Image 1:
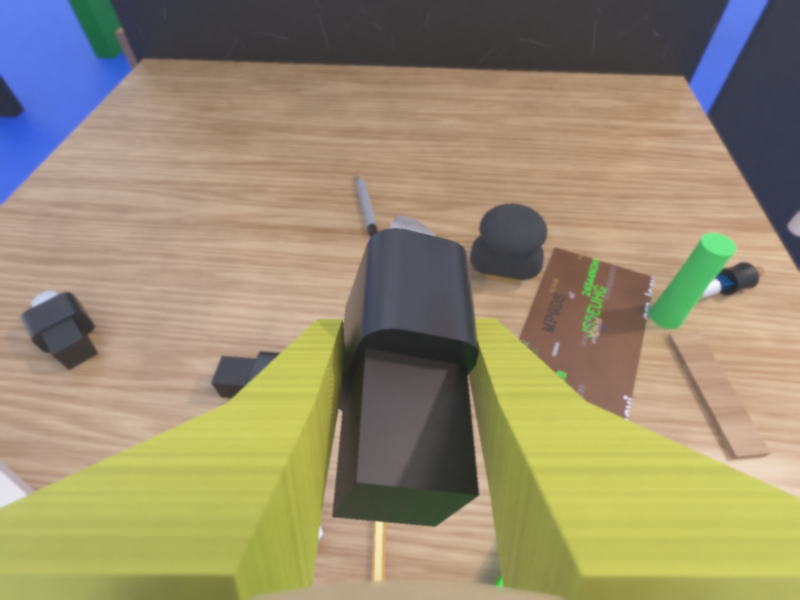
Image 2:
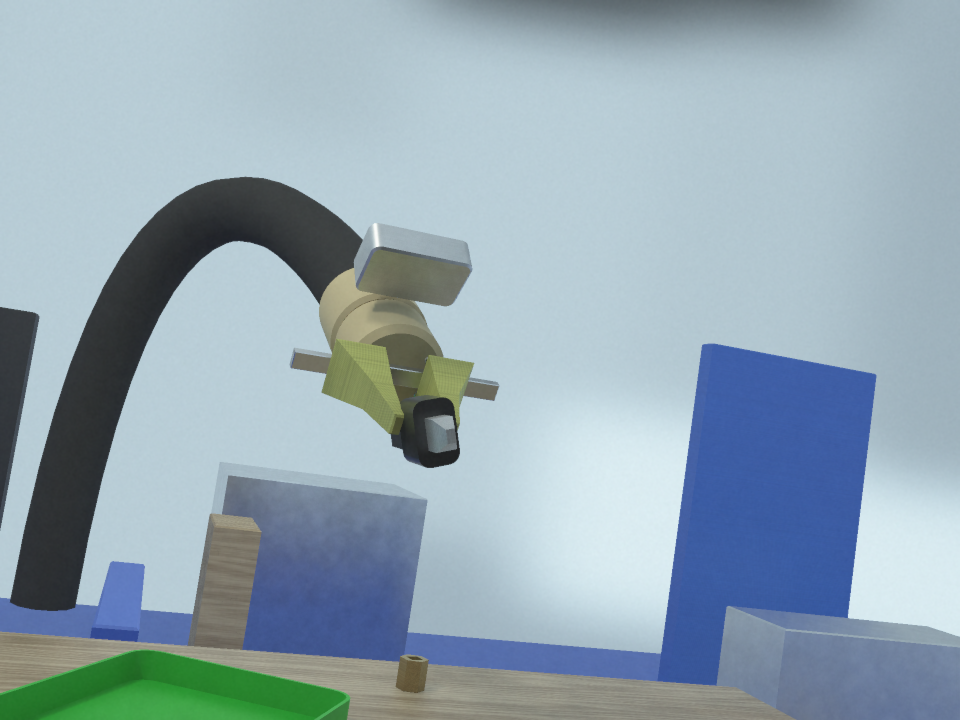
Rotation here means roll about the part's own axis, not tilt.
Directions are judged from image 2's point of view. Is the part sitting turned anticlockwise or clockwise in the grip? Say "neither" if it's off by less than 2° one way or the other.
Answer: Anticlockwise

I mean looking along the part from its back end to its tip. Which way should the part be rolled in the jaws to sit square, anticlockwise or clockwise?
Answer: Anticlockwise
